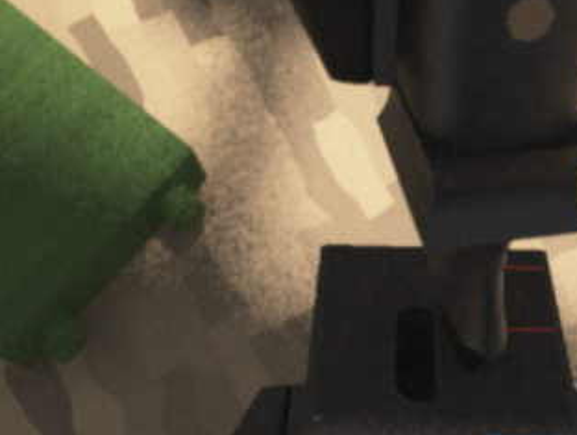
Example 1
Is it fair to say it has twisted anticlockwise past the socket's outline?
Yes
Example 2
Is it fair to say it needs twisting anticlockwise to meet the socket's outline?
No
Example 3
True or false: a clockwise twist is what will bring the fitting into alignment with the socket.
True
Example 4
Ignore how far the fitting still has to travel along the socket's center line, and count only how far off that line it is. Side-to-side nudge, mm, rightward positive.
-5.8 mm
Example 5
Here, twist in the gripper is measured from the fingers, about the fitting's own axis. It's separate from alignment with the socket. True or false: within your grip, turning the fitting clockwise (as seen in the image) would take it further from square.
False
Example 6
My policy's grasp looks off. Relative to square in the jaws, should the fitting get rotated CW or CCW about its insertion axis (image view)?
CW
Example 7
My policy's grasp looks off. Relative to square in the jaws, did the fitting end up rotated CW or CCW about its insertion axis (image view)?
CCW
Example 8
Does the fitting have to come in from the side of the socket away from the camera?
Yes
